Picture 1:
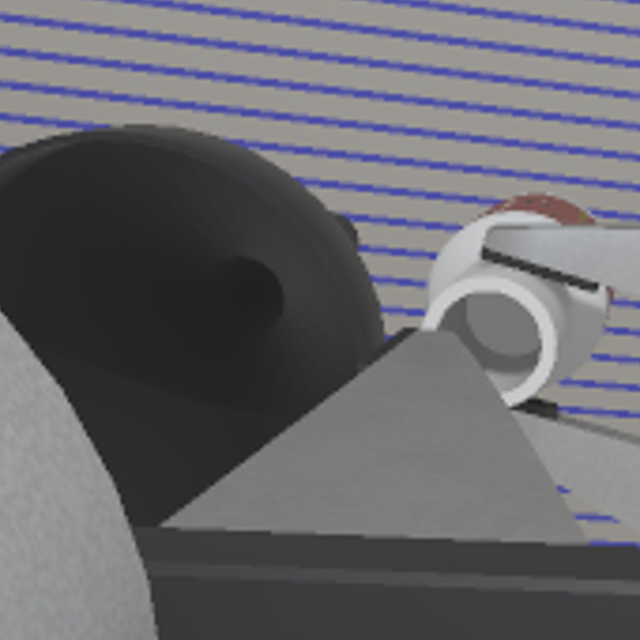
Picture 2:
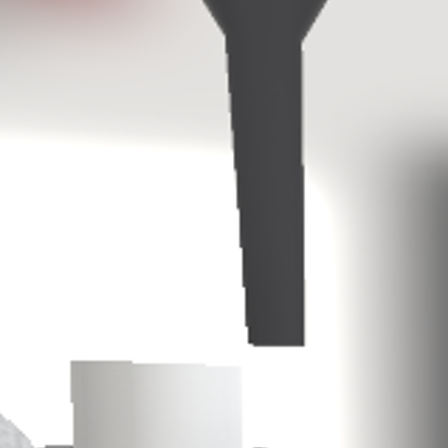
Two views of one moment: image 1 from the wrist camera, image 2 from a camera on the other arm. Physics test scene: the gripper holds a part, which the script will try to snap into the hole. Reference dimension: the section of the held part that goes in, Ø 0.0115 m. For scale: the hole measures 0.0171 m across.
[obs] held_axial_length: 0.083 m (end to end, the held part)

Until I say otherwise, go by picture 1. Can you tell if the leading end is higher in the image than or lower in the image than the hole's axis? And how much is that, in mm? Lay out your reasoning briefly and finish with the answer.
Leading end at [329, 240], hole at [488, 343]
Gap along the axis ≈ 4.0 mm
Pushed straight in, it lands at [335, 238]
Its miss has a component of 106.4 px up in the image
Scale that way ≈ 6.24 px/mm
Offset = 106.4 / 6.24 = 17.1 mm
Final answer: 17.1 mm higher
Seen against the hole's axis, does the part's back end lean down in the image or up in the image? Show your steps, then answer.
Leading end at [329, 240]
50 mm back along its center line: [234, 302]
If it were straight, that would be at [224, 289]
The difference has a component of 13.5 px down in the image
At about 8.41 px/mm, that's 13.5 / 8.41 = 1.6 mm
Its back end leans asin(1.6 / 50) = 2° that way, so its leading end points up in the image
Final answer: down
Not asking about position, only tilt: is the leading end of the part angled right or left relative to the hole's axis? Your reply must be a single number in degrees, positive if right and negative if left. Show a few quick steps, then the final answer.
Leading end at [329, 240]
50 mm back along its center line: [234, 302]
If it were straight, that would be at [224, 289]
The difference has a component of 9.3 px right
At about 8.5 px/mm, that's 9.3 / 8.5 = 1.1 mm
Its back end leans asin(1.1 / 50) = 1° that way, so its leading end points left
Final answer: -1
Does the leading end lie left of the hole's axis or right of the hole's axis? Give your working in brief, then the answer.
Leading end at [329, 240], hole at [488, 343]
Gap along the axis ≈ 4.0 mm
Pushed straight in, it lands at [335, 238]
Its miss has a component of 146.7 px left
Scale that way ≈ 6.3 px/mm
Offset = 146.7 / 6.3 = 23.3 mm
Final answer: left
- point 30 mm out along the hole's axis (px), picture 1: [460, 383]
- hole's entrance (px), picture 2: [158, 363]
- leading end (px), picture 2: [276, 345]
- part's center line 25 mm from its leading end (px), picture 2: [270, 185]
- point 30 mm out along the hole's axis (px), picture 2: [152, 133]
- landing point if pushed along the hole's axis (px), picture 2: [277, 370]
